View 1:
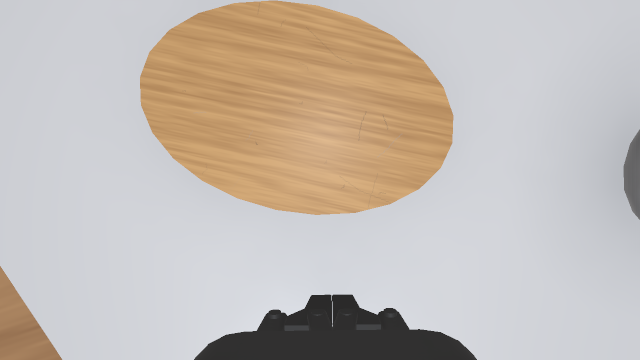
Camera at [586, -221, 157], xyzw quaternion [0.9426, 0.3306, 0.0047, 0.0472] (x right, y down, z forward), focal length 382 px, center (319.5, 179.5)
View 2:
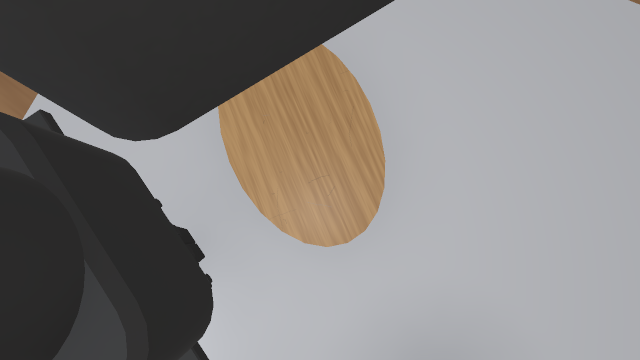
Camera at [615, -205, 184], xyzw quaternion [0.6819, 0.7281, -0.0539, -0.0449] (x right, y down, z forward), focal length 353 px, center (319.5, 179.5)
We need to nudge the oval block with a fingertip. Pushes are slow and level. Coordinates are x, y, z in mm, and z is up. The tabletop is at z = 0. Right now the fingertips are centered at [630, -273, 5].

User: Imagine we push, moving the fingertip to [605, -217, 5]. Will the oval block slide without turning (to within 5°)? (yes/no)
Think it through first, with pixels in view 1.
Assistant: The push goes from [332, 309] to [371, 166].
In view 1, it goes mostly up.
The center of mass is at [298, 112].
The push's line passes right of the center of mass.
Pushing up, right of the center of mass, turns it counterclockwise.
Answer: no
